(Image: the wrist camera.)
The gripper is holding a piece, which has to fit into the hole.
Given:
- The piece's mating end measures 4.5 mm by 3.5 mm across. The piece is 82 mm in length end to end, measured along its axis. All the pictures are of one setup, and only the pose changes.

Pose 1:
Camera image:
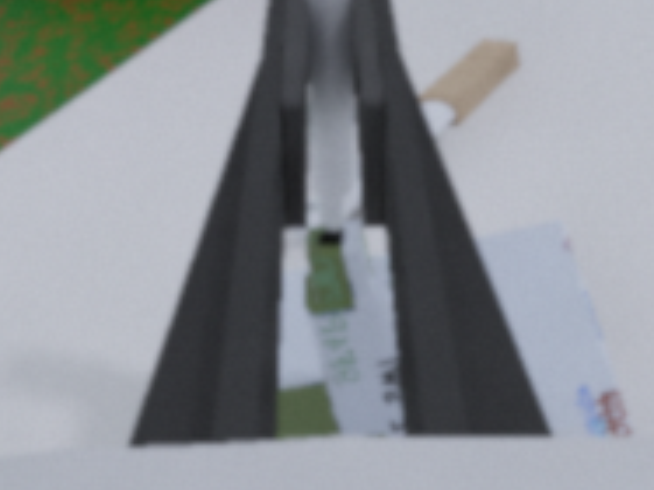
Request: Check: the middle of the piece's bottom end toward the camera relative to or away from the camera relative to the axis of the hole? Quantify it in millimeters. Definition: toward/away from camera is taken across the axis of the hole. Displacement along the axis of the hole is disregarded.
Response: 1 mm away
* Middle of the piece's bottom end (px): [335, 224]
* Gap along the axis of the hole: 1 mm

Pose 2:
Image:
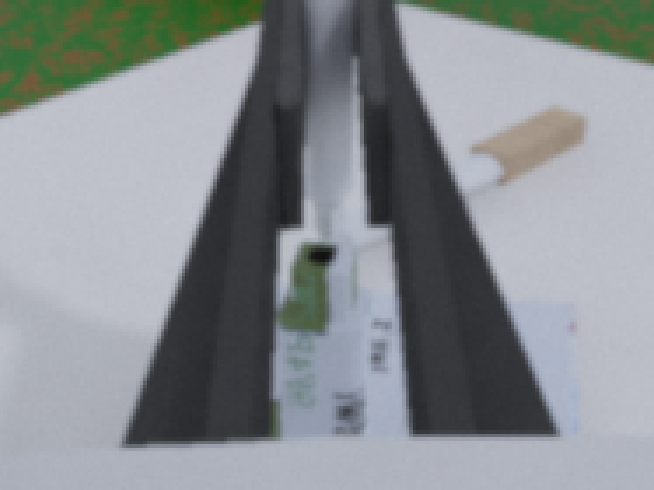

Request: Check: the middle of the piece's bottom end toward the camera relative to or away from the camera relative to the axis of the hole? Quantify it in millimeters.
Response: 4 mm away
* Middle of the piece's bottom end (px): [329, 235]
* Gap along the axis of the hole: 1 mm

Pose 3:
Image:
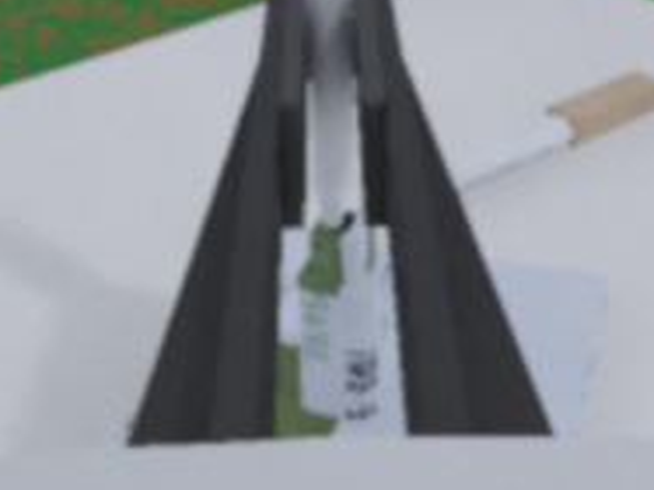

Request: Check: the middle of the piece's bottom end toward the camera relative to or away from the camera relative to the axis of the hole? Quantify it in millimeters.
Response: 3 mm toward
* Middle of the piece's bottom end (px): [334, 222]
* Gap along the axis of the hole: 2 mm
